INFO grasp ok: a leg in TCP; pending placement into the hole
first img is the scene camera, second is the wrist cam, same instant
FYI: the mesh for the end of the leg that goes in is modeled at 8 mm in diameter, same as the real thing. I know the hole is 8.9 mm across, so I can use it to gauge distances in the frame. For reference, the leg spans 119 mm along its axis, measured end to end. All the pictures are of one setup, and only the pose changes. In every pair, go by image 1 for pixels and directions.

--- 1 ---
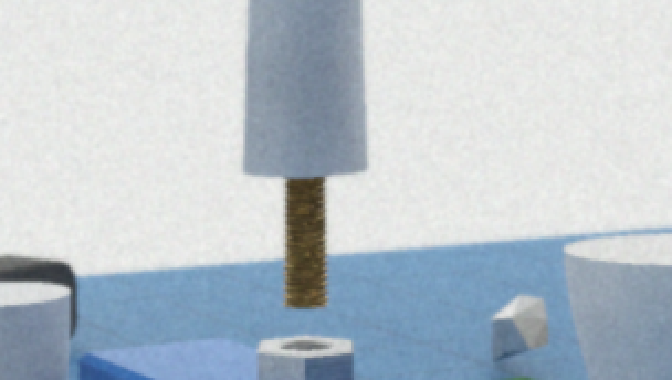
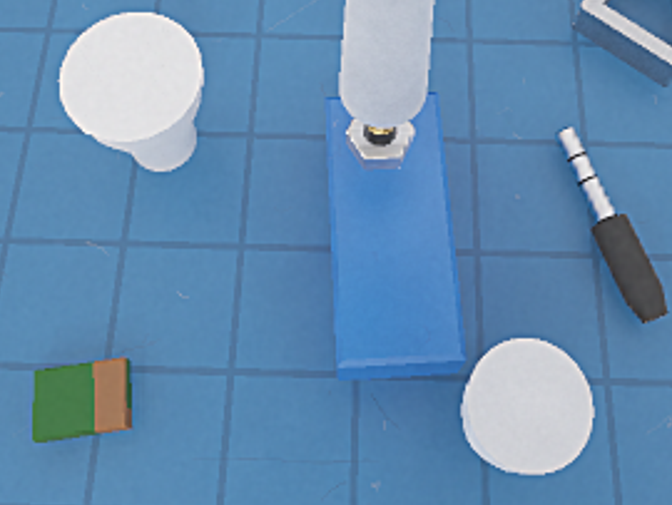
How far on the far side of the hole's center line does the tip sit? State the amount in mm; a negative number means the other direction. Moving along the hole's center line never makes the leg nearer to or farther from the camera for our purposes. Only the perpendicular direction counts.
0.4

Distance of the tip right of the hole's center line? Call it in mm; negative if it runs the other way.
0.0

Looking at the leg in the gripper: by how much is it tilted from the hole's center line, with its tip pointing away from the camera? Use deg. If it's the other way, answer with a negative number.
-0.4

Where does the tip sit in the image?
(305, 305)

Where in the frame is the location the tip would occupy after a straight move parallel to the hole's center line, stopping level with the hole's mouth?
(305, 345)

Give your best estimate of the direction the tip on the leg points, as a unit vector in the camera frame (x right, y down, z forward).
[0.05, 0.98, 0.22]

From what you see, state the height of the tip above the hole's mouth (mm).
6.9 mm

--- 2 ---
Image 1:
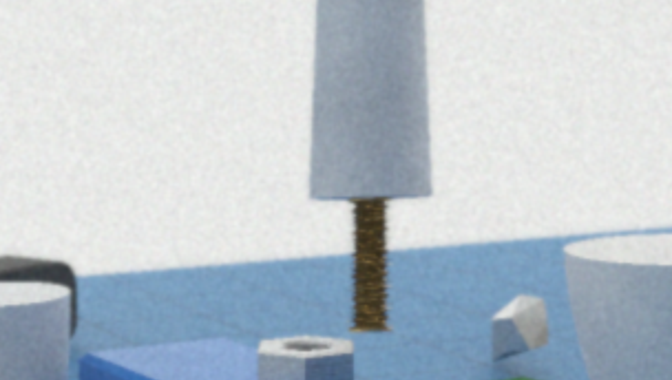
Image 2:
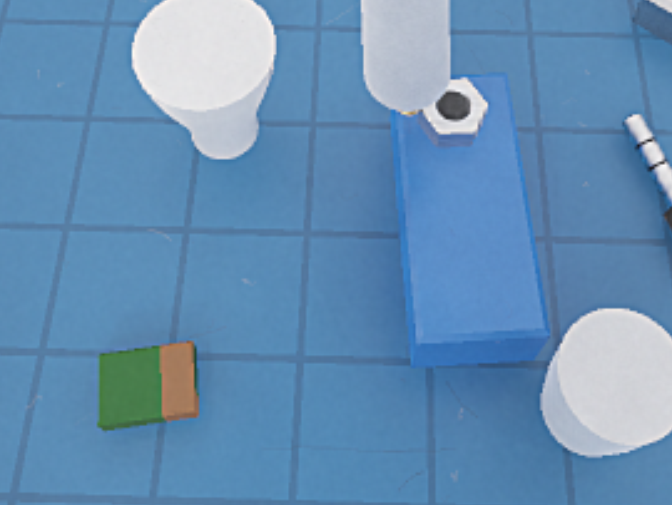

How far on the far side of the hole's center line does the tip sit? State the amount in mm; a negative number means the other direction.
5.3

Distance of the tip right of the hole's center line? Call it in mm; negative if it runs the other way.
10.9

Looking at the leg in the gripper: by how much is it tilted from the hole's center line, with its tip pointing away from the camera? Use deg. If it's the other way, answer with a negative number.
-8.9

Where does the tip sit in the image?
(370, 331)

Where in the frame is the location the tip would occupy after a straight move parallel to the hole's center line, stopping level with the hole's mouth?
(370, 339)

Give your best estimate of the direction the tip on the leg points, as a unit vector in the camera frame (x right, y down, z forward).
[0.02, 1.00, 0.07]

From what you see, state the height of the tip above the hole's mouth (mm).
1.4 mm

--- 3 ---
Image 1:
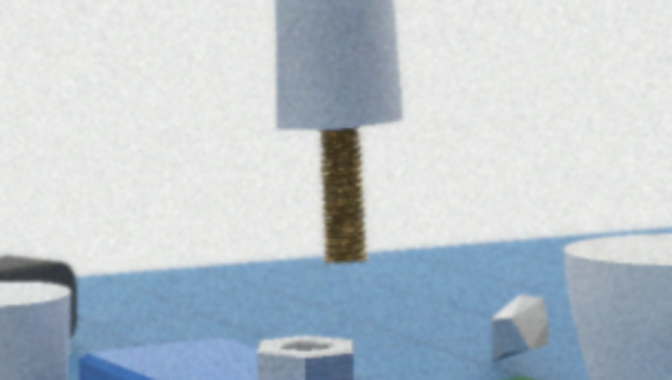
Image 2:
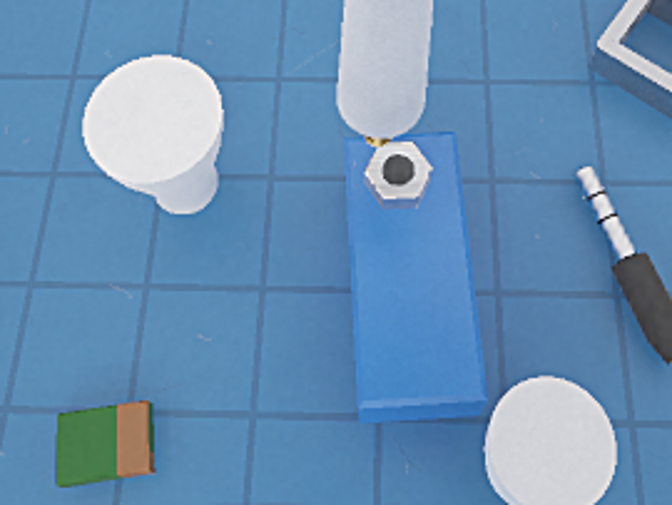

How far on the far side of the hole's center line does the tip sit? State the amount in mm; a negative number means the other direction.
-1.1

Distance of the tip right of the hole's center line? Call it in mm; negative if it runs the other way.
6.7

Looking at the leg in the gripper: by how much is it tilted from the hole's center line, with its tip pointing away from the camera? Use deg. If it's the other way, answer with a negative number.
-0.7

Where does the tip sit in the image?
(345, 260)

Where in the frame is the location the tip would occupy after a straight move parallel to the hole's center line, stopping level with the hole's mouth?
(345, 346)

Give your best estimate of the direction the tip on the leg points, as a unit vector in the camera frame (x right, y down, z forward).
[0.09, 0.98, 0.20]

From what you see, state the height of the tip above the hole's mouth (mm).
14.8 mm
